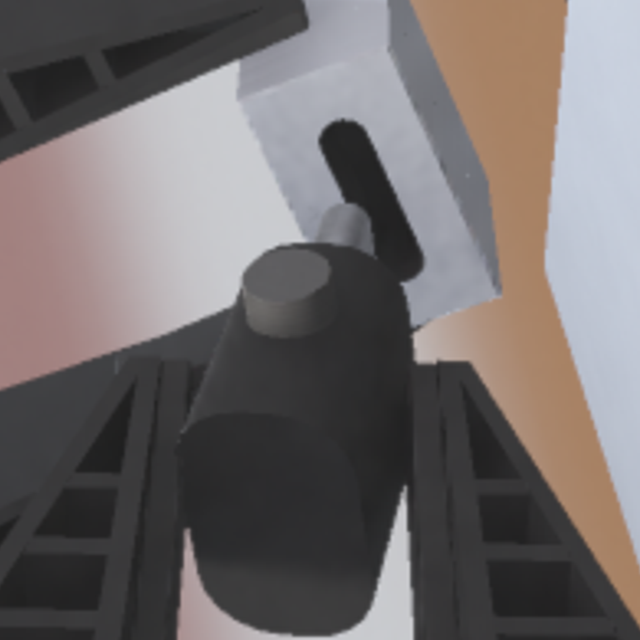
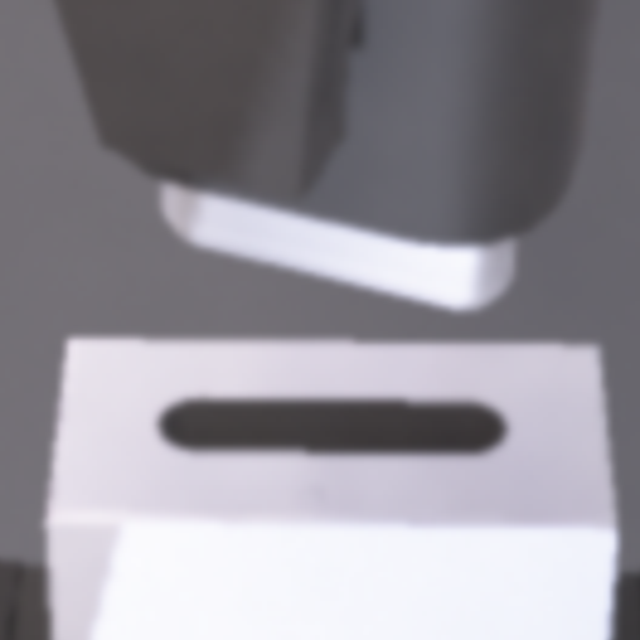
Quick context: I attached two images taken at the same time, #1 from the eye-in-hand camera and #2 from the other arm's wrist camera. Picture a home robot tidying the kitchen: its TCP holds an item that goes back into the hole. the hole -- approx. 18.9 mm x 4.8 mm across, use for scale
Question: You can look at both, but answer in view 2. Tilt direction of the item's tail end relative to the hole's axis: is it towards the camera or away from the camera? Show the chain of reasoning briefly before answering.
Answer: Tip at (335, 246)
10 mm back along its center line: (341, 111)
If it were straight, that would be at (337, 80)
The difference has a component of 26.1 px towards the camera
At about 11.32 px/mm, that's 26.1 / 11.32 = 2.3 mm
Its tail end leans asin(2.3 / 10) = 13° that way, so its tip points away from the camera
Answer: towards
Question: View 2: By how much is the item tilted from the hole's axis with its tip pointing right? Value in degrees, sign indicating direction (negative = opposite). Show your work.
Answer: Tip at (335, 246)
10 mm back along its center line: (341, 111)
If it were straight, that would be at (337, 80)
The difference has a component of 3.9 px right
At about 20.59 px/mm, that's 3.9 / 20.59 = 0.2 mm
Its tail end leans asin(0.2 / 10) = 1° that way, so its tip points left
Answer: -1
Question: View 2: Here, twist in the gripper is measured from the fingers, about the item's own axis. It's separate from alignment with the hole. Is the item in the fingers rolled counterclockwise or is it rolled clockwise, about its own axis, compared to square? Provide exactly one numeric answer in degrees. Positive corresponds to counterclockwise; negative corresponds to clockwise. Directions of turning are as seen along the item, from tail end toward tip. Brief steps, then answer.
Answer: Across its tip, its midline runs from (175, 206) to (499, 286)
Square in the fingers, that would run from (184, 190) to (491, 303)
So it's rolled about 8° counterclockwise
Answer: 8
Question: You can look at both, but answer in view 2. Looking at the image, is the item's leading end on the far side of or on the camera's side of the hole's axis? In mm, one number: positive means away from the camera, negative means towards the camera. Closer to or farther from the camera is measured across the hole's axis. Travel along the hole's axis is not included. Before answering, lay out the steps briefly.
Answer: View 2: tip at (335, 246), hole at (332, 426)
View 1: tip at (356, 282), hole at (372, 202)
Let g be the gap along the axis, d the offset away from view 2's camera, and s the offset to the right in view 2
s ≈ 0.1 mm
In view 2 it looks 9.1 mm out along the axis: 0.77 g + 0.63 d = 9.1
In view 1 it looks -1.6 mm across the axis (right is positive): 0.93 d + 0.35 s = -1.6
Solving: g = 13.3 mm, d = -1.8 mm
Answer: -1.8
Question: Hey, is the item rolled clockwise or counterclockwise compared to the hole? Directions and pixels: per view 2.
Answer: clockwise
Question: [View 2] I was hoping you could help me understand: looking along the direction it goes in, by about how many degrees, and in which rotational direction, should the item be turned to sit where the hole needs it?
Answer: 16° counterclockwise
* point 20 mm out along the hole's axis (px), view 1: (375, 316)
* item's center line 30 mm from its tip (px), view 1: (279, 514)
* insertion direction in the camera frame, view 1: [0.02, -0.47, 0.88]
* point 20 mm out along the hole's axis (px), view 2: (335, 115)
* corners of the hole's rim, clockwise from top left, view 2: (160, 395), (504, 399), (507, 457), (156, 452)
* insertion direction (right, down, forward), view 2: [0.01, 0.81, 0.59]
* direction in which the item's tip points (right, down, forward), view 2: [-0.01, 0.65, 0.76]
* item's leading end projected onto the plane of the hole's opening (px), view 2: (333, 447)
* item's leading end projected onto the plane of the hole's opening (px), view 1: (355, 209)
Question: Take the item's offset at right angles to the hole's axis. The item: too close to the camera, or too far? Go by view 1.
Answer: Too far
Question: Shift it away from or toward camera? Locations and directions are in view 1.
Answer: Toward
